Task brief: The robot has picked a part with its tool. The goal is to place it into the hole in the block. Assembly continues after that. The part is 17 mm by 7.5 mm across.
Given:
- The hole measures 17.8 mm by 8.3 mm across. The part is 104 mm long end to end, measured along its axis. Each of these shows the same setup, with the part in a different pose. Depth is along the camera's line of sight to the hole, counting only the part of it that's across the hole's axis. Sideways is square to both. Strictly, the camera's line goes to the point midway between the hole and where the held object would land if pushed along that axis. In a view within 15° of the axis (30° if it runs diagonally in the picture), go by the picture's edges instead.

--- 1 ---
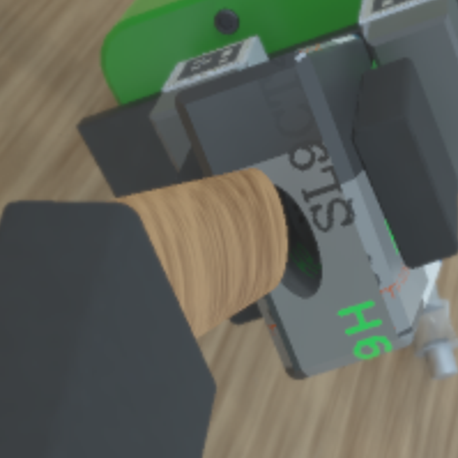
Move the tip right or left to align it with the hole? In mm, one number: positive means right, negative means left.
0.9
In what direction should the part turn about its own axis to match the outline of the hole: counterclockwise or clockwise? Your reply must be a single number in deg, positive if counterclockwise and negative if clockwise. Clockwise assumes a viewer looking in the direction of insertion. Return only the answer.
14
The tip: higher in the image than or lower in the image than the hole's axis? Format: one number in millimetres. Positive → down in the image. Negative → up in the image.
-4.2
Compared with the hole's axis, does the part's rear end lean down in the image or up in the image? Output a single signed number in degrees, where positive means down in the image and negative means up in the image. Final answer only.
-5
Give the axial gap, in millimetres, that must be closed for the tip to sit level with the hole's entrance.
12.2 mm

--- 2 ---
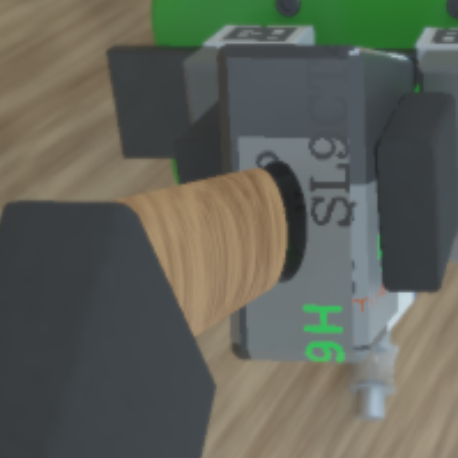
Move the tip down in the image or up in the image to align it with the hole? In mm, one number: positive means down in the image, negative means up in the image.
0.0
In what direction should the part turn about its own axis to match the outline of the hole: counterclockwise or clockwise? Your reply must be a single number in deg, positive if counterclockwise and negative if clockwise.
0
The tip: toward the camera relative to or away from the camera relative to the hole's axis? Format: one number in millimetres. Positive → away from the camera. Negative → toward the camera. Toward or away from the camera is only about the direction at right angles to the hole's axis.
0.0
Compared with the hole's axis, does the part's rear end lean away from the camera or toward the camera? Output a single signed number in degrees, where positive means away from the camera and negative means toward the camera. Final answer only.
0
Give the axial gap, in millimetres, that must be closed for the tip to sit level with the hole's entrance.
10.2 mm

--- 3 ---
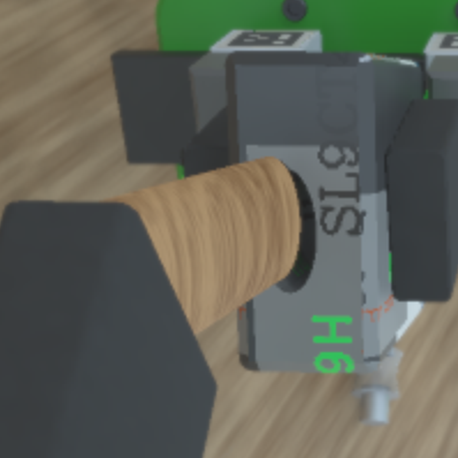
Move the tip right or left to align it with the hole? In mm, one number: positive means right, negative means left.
0.0
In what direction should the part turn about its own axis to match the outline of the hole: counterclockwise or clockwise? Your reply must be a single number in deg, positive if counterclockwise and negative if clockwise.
0
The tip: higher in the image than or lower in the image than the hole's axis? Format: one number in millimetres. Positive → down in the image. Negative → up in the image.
-2.6
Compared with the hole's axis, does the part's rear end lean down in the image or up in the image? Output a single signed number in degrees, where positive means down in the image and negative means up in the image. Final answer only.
1
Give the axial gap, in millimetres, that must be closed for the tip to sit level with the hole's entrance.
7.3 mm

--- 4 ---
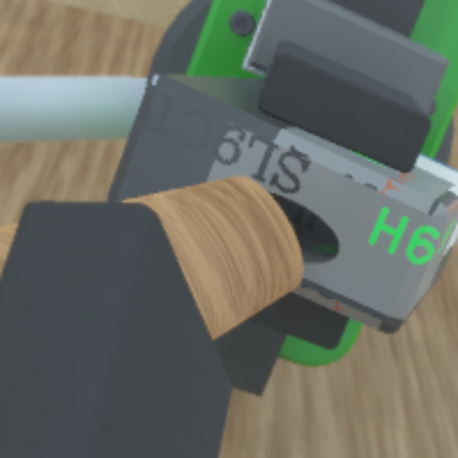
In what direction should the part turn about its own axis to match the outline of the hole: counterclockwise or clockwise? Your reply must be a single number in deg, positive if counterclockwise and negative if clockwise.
38
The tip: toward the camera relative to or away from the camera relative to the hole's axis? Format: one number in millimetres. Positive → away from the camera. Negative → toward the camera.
0.3
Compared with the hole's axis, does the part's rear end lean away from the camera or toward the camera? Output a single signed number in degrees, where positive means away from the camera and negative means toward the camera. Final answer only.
0
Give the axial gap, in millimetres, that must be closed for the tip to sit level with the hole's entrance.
6.9 mm

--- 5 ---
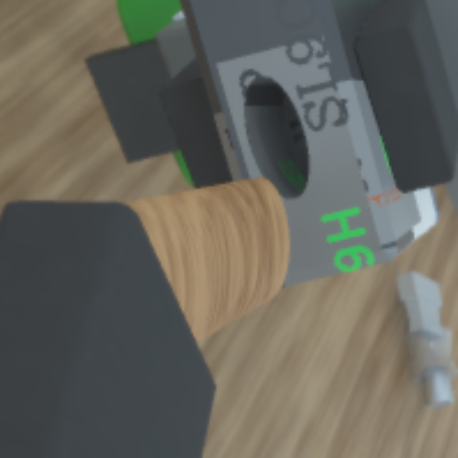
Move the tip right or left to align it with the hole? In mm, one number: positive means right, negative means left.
-0.3
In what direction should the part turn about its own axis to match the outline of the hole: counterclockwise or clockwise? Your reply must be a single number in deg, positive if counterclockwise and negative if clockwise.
14
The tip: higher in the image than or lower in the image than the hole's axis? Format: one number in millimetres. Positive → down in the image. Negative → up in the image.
13.2
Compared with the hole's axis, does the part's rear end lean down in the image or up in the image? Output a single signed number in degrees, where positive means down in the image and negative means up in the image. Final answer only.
-1
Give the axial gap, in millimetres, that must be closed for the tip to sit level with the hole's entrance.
Can't tell exactly from nearly end-on: roughly 0 to 15 mm. A side view would settle it.

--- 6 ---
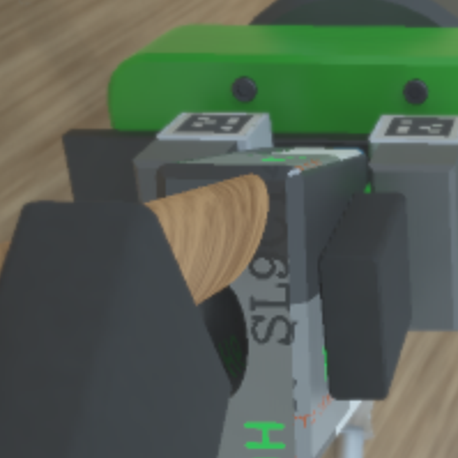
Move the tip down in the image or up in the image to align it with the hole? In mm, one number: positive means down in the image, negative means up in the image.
12.2
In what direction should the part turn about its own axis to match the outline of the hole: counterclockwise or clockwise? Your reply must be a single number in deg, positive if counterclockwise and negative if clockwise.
25
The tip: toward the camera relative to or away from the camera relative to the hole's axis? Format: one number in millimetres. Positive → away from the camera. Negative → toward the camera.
-11.8
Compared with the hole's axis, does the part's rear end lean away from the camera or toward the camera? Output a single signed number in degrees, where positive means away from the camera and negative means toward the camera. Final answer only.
-2
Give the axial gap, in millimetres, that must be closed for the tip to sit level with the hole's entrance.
4.8 mm

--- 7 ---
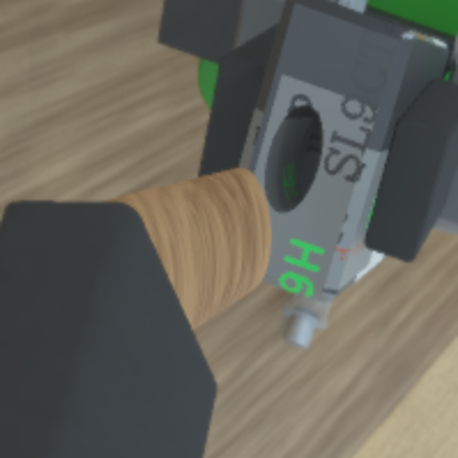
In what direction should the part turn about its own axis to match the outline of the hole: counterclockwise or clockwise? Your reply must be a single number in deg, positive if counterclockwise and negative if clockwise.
-18
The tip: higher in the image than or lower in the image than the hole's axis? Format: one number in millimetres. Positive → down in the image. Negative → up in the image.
7.9
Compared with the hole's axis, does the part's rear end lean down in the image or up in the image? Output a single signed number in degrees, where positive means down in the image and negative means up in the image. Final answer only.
0
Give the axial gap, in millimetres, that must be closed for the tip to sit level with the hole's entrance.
Can't tell exactly from nearly end-on: roughly 13 to 34 mm. A side view would settle it.

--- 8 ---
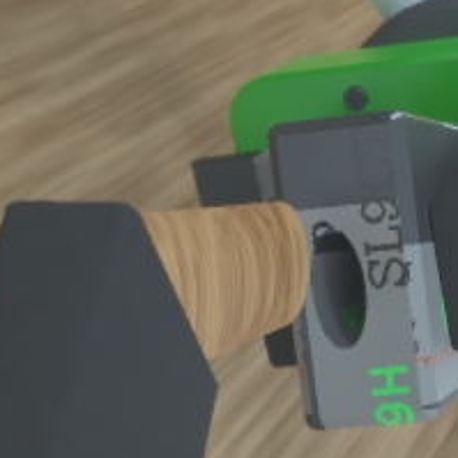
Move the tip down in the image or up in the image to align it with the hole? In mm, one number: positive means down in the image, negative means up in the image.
5.2
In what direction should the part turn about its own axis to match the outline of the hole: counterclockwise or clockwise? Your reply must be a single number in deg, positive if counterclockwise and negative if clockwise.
7
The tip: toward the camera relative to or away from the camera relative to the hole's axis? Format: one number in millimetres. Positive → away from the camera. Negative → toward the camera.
3.0
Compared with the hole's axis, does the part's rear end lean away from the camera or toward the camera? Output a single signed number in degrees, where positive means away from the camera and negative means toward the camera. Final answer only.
-4
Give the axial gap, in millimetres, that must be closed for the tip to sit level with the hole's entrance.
12.0 mm
